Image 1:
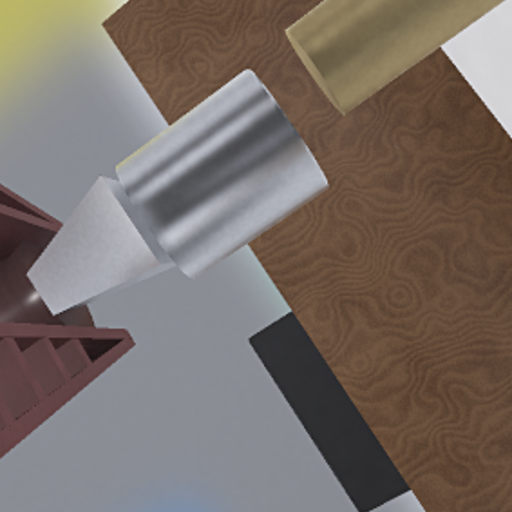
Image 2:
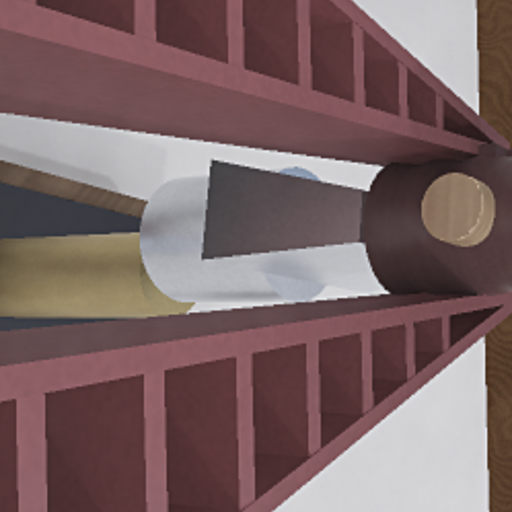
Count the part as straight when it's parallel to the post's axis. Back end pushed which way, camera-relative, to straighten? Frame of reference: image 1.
Away from the camera.

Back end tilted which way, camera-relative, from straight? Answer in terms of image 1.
Toward the camera.

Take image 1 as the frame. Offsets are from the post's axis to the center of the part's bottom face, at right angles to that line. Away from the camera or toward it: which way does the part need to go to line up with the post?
away

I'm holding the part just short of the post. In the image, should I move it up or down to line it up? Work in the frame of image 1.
up

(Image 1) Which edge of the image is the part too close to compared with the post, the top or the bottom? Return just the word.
bottom

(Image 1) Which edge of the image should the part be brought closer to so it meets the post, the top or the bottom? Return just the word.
top
